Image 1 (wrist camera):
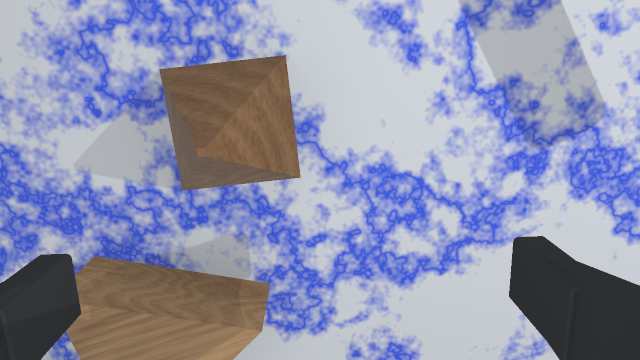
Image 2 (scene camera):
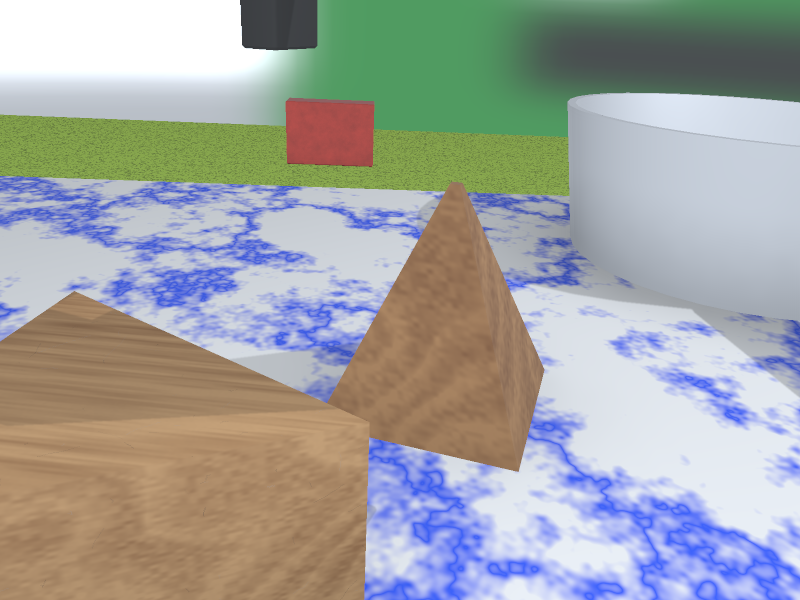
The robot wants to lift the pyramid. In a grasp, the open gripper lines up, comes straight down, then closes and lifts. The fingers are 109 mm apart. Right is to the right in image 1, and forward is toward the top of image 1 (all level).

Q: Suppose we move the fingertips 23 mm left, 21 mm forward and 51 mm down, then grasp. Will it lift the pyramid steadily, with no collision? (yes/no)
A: yes
